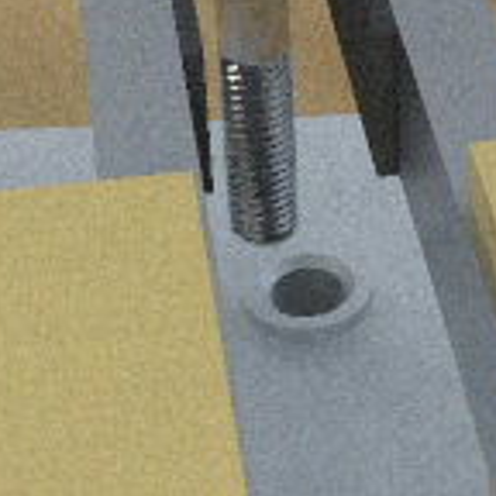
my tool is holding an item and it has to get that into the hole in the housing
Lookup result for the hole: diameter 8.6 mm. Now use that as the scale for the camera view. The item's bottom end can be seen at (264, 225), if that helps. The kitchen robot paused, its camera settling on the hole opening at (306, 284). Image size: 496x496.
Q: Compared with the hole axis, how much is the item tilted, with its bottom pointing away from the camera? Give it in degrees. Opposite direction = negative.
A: 3
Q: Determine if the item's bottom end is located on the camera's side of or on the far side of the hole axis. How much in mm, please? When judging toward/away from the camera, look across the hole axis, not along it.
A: far side, 2.0 mm
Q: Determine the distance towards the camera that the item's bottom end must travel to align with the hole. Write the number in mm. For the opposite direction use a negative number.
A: 2.0
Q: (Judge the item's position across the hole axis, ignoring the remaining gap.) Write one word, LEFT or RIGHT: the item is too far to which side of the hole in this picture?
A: LEFT
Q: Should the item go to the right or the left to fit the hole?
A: It should go to the right.
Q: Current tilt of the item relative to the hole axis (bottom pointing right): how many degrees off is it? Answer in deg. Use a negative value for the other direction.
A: -4
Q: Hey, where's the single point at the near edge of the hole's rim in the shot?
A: (310, 309)
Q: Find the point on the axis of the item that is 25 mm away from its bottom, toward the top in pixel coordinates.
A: (254, 47)
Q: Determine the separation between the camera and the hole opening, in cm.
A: 23.4 cm
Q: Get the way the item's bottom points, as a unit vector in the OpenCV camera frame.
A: [0.11, 0.85, 0.51]
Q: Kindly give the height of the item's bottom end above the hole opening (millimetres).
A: 7.5 mm
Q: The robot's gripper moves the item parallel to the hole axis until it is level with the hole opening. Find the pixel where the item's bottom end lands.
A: (271, 276)
